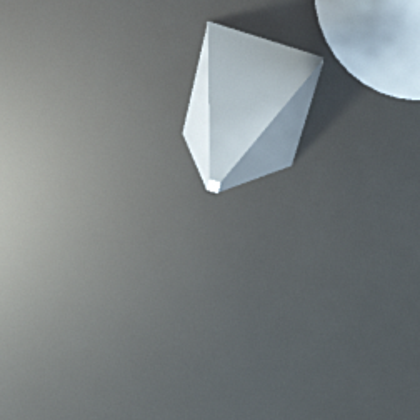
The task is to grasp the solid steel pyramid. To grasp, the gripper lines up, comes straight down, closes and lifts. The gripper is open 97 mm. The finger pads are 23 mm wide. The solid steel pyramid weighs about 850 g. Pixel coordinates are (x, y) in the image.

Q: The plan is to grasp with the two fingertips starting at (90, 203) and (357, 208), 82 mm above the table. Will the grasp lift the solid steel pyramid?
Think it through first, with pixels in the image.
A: Way in: clear.
The fingers overlap it by 9 mm from their tips.
They meet a corner or a slope.
That's too steep for friction to hold.
Answer: No.
